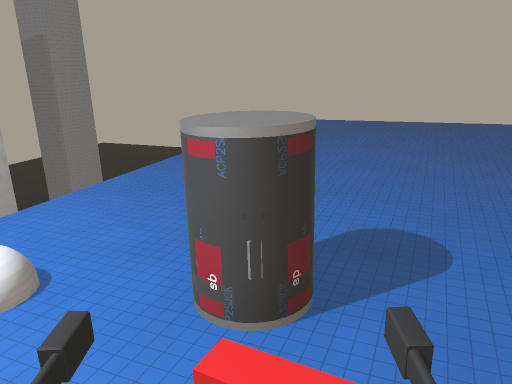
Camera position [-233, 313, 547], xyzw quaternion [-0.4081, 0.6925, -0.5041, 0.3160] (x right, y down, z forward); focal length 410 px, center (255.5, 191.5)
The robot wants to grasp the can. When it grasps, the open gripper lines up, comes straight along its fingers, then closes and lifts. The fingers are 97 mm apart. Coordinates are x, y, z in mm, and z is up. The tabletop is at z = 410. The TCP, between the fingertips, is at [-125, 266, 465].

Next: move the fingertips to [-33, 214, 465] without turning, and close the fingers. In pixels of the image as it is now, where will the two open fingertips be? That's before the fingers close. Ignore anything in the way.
[167, 216] and [335, 213]

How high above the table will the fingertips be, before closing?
55 mm

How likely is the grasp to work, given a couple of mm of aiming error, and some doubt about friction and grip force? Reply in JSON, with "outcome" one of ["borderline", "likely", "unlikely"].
{"outcome": "likely"}

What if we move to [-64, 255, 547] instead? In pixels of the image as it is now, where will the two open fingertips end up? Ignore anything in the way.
[74, 71] and [308, 65]

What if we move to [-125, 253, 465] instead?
[133, 314] and [413, 310]

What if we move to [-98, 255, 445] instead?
[119, 325] and [353, 322]

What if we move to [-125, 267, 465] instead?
[90, 326] and [382, 323]

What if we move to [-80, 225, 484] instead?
[167, 211] and [380, 207]

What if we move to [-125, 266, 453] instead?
[97, 355] and [382, 352]

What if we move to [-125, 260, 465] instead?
[111, 320] and [397, 317]
